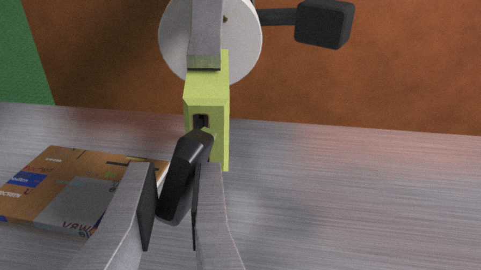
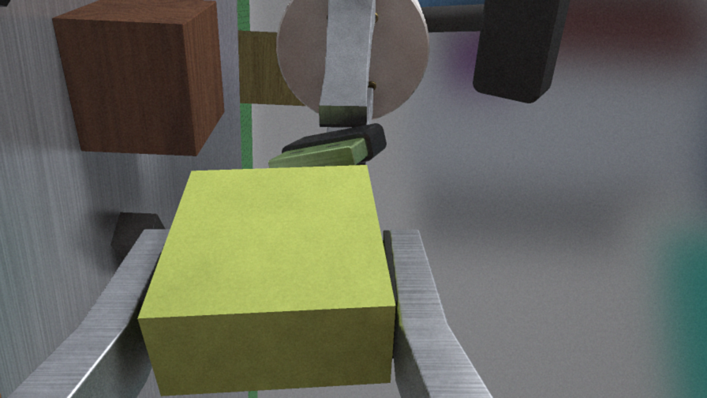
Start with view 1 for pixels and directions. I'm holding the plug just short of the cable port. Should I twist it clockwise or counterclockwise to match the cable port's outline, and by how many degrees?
Counterclockwise, 16 degrees.

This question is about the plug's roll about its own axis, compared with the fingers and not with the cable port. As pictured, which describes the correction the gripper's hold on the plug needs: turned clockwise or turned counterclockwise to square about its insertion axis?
It needs to be turned counterclockwise.

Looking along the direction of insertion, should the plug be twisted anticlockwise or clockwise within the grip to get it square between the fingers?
anticlockwise

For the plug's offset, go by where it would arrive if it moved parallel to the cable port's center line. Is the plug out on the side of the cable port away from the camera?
No

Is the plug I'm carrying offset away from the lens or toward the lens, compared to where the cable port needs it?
It's offset toward the lens.

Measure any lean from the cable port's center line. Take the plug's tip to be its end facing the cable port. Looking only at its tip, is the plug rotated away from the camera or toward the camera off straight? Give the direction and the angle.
Away from the camera, 24°

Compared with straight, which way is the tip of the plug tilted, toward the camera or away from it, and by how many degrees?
Away from the camera, 24°

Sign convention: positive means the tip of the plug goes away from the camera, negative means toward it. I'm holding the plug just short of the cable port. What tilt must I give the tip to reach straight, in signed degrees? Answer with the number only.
-24

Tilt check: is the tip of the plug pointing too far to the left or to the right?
right

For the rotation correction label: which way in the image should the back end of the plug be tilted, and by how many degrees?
Right, 14°
